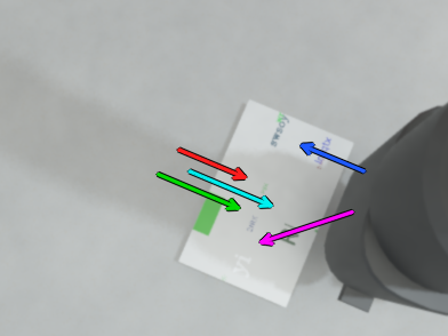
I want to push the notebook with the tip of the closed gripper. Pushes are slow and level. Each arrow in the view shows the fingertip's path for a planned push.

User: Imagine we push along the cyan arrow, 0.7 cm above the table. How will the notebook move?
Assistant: It slides along with almost no turn.

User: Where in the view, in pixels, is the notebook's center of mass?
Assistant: [266, 202]
